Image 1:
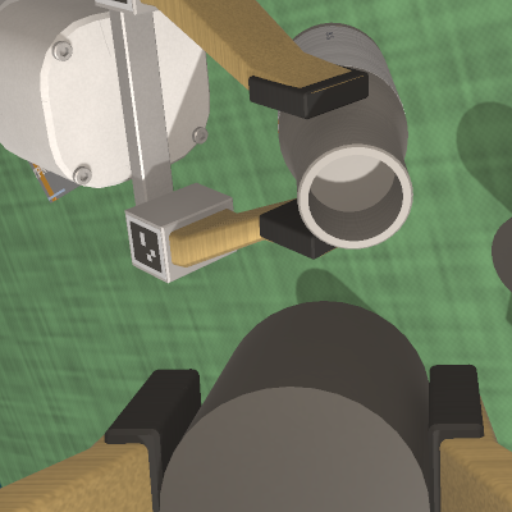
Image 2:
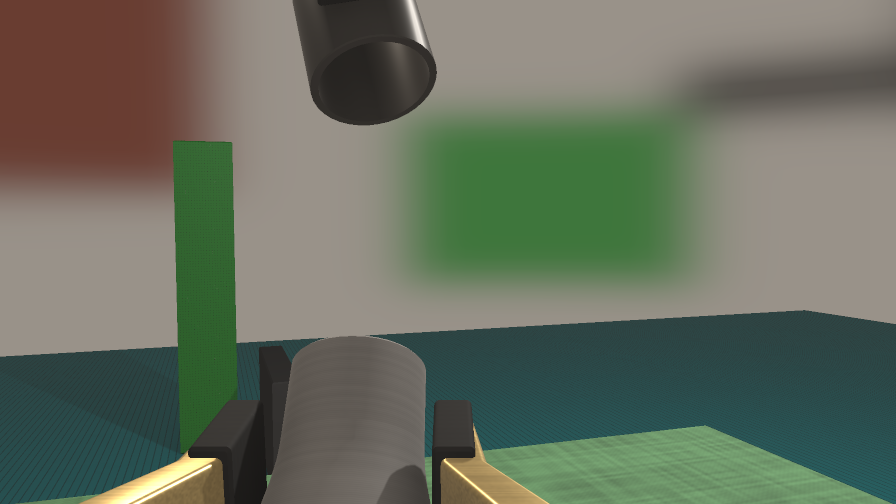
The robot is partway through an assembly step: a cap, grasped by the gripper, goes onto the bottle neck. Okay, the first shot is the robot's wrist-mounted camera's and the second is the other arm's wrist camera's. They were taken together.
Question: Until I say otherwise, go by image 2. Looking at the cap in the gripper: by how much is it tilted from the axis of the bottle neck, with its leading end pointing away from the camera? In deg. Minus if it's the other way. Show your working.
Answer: Leading end at (374, 84)
20 mm back along its center line: (359, 22)
If it were straight, that would be at (379, 31)
The difference has a component of 8.2 px towards the camera
At about 3.49 px/mm, that's 8.2 / 3.49 = 2.3 mm
Its rear end leans asin(2.3 / 20) = 7° that way, so its leading end points away from the camera
Answer: 7
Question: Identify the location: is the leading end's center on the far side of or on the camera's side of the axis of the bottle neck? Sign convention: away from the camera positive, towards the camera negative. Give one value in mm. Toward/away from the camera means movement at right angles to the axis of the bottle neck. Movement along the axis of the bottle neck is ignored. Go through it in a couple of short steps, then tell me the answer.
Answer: Image 2: leading end at (374, 84), bottle neck at (359, 368)
Image 1: leading end at (326, 400), bottle neck at (356, 198)
Let g be the gap along the axis, d the offset away from image 2's camera, and s the offset to the right in image 2
s ≈ -2.0 mm
In image 2 it looks 64.4 mm out along the axis: 0.88 g - 0.48 d = 64.4
In image 1 it looks -9.3 mm across the axis (right is positive): 1.0 d = -9.3
Solving: g = 68.1 mm, d = -9.3 mm
Answer: -9.3
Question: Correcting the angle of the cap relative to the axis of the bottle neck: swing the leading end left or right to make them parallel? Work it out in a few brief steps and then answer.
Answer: Leading end at (374, 84)
20 mm back along its center line: (359, 22)
If it were straight, that would be at (379, 31)
The difference has a component of 21.3 px left
At about 4.13 px/mm, that's 21.3 / 4.13 = 5.2 mm
Its rear end leans asin(5.2 / 20) = 15° that way, so its leading end points right
Answer: Left
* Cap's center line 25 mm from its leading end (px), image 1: (301, 489)
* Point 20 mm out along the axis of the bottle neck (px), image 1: (364, 242)
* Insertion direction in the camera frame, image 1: [-0.15, -0.41, 0.90]
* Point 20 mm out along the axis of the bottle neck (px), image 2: (367, 279)
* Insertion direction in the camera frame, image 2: [0.00, 0.79, -0.61]
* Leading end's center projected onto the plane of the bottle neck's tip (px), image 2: (350, 341)
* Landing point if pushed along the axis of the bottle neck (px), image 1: (310, 198)
